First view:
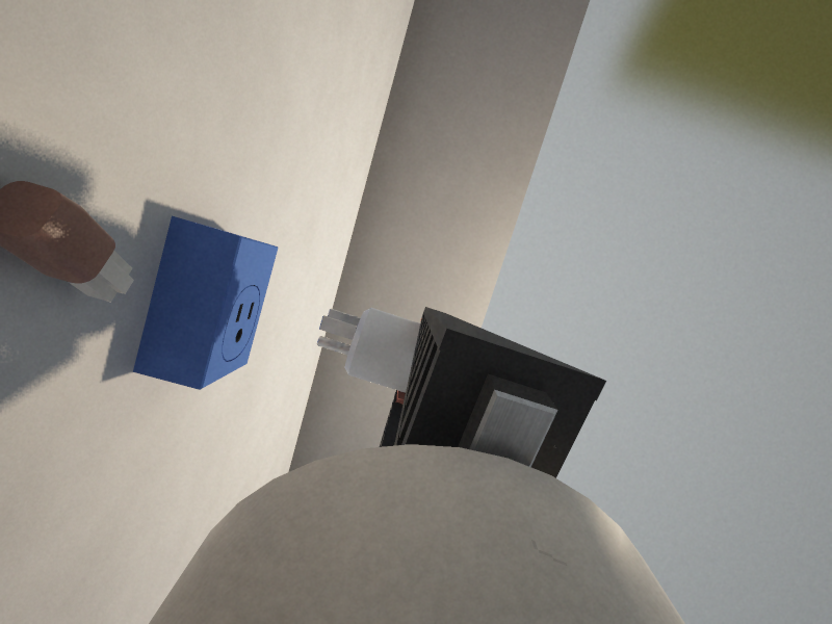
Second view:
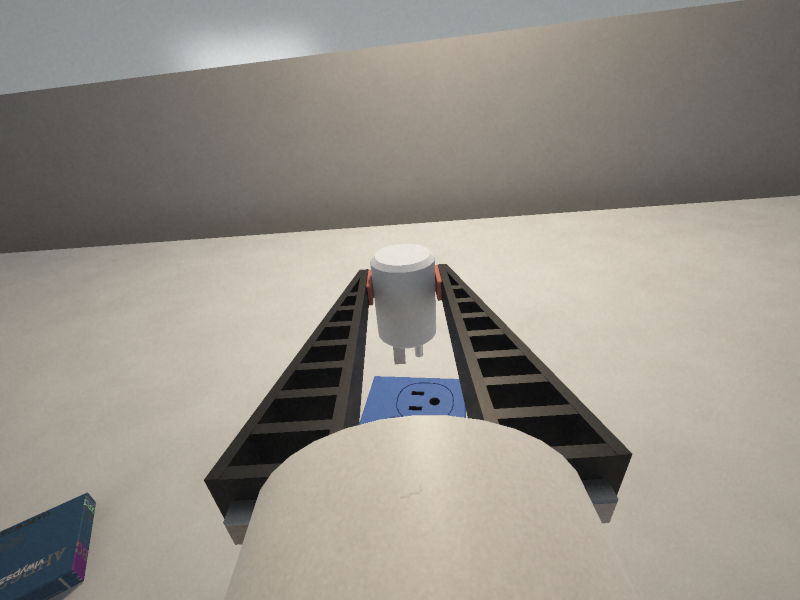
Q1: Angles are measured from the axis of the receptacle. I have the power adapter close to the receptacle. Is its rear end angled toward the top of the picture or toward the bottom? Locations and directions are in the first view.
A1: Bottom
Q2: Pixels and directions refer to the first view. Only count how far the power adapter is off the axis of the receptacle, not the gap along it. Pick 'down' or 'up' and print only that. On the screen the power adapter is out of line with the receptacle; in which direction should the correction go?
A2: down
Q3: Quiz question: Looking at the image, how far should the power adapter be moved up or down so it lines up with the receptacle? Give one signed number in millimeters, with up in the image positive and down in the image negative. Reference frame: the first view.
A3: -7 mm
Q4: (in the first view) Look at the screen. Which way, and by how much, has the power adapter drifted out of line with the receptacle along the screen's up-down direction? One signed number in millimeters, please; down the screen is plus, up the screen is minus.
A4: -7 mm
